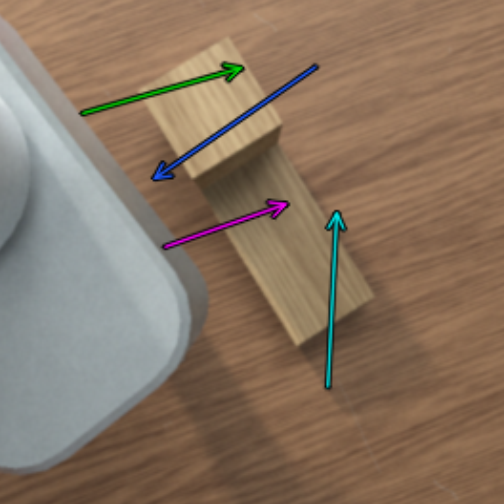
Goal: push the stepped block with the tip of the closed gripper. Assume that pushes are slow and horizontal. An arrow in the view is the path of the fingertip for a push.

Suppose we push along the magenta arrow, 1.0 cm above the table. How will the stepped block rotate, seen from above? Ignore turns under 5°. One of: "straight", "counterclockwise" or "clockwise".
counterclockwise
